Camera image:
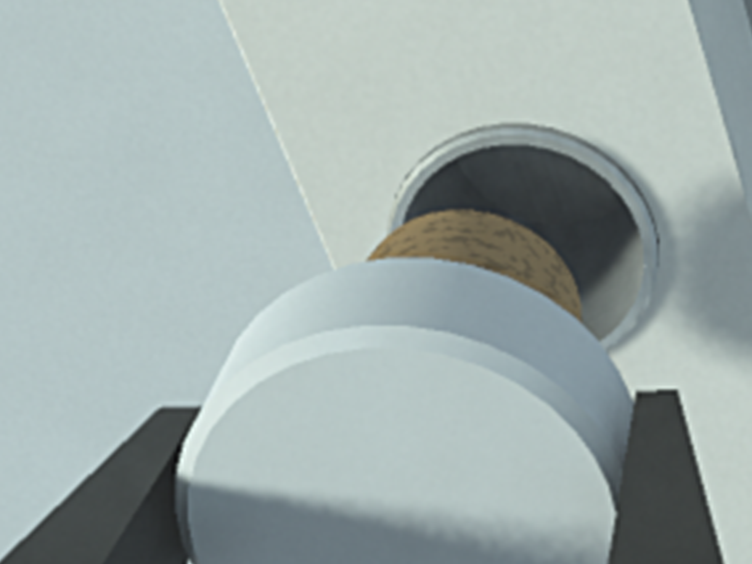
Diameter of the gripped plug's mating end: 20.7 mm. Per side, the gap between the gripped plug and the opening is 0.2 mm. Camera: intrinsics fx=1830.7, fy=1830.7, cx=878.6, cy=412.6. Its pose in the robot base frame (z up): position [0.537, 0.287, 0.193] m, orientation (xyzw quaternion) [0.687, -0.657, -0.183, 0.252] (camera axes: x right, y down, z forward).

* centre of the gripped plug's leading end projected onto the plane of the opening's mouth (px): (497, 217)
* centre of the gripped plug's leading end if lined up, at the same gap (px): (498, 353)

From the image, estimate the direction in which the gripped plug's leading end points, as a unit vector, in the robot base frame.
[-0.09, -0.03, -1.00]

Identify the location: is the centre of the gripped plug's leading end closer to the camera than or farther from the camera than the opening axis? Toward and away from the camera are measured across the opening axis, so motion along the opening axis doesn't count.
closer

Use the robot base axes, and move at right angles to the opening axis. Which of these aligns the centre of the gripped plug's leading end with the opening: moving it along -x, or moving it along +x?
-x
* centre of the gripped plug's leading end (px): (469, 311)
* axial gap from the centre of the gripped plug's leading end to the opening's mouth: 17.6 mm
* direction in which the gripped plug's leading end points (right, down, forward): [-0.06, -0.51, 0.86]
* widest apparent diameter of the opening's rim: 246 px
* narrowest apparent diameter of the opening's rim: 214 px
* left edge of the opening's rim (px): (402, 223)
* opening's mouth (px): (522, 256)

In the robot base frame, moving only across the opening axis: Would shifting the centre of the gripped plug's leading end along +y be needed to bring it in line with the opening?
no
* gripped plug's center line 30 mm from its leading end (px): (406, 528)

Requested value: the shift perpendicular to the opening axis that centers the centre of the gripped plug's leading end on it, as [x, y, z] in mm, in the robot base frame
[-3.7, -2.1, 0.4]

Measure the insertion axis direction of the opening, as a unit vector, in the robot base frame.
[-0.09, -0.03, -1.00]
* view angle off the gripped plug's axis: 29°
